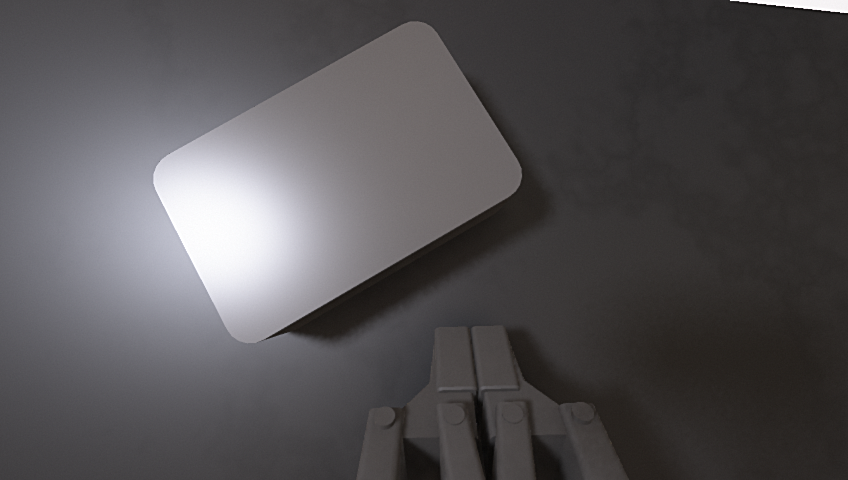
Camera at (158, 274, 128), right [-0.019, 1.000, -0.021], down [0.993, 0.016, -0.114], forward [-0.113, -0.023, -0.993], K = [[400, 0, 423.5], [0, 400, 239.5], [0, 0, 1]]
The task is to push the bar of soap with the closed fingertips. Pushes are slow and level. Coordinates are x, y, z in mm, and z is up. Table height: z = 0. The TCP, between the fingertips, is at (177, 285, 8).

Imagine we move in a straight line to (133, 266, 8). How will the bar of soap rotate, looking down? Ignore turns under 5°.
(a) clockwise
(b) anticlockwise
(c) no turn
b
